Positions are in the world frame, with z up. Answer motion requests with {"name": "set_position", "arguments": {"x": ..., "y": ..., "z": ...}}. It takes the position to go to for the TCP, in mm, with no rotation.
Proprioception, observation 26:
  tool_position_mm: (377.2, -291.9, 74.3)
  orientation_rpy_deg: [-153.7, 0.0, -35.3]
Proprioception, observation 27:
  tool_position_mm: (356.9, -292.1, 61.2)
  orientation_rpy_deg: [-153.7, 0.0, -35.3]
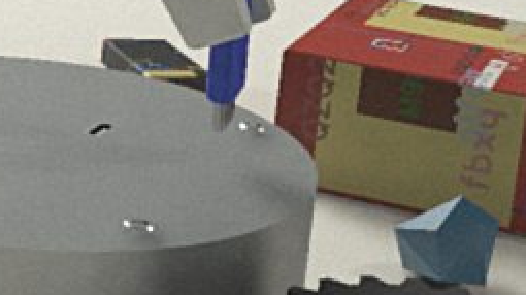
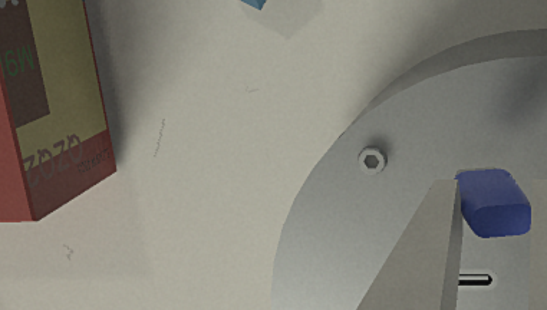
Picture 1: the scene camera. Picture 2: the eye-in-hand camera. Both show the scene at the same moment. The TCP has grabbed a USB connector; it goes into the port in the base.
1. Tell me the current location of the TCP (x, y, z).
(356.9, -292.1, 61.2)
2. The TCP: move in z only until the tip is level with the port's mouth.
{"name": "set_position", "arguments": {"x": 356.9, "y": -292.1, "z": 53.6}}
